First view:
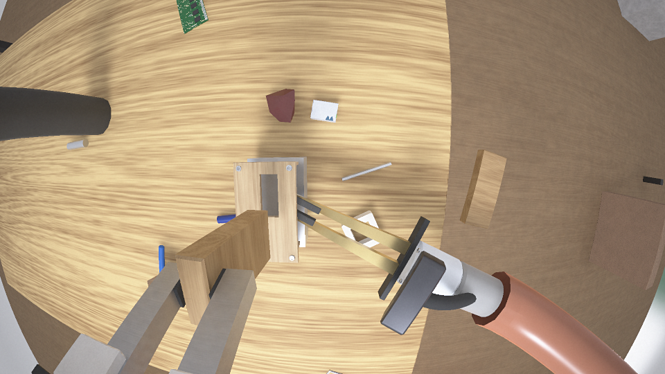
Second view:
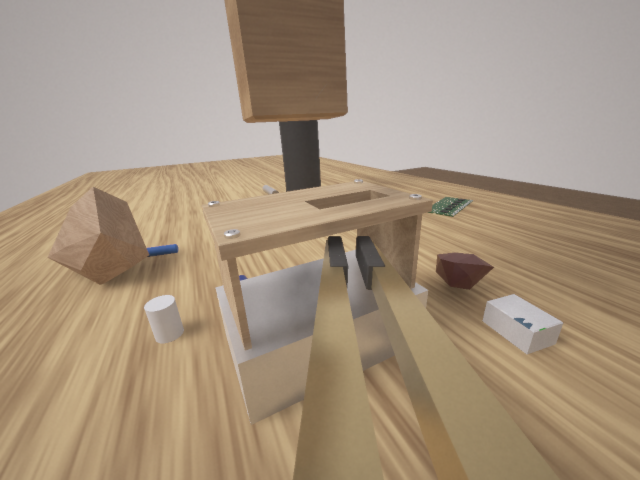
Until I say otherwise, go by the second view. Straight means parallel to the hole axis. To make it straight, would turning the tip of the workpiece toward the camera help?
No

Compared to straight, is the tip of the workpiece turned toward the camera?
Yes

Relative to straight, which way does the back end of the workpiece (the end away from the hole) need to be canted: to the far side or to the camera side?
Camera side

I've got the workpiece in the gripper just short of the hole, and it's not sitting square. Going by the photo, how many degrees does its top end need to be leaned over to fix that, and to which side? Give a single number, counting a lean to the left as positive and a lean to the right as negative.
-2°

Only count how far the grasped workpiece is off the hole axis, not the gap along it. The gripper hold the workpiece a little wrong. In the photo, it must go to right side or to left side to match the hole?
Right side

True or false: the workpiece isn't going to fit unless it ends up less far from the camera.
False
